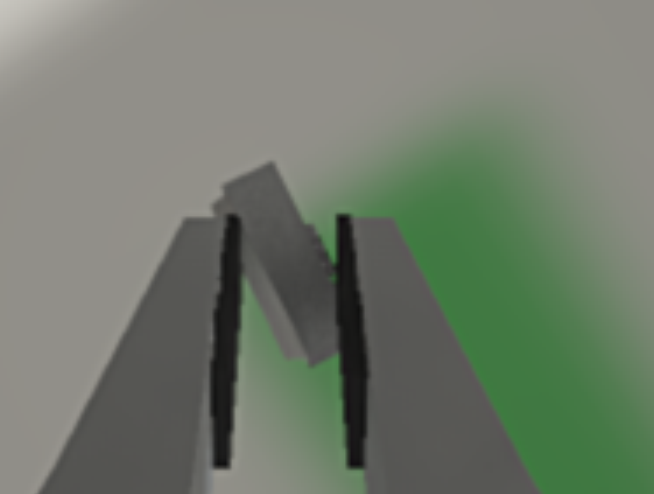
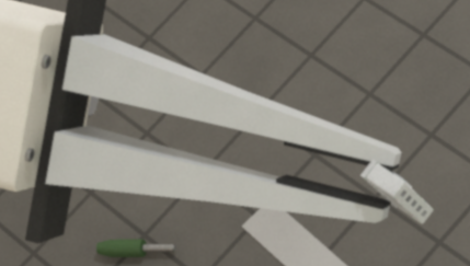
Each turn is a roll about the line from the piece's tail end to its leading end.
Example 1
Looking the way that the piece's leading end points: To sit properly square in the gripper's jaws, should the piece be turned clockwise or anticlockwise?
Clockwise
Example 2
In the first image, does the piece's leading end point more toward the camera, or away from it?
Away
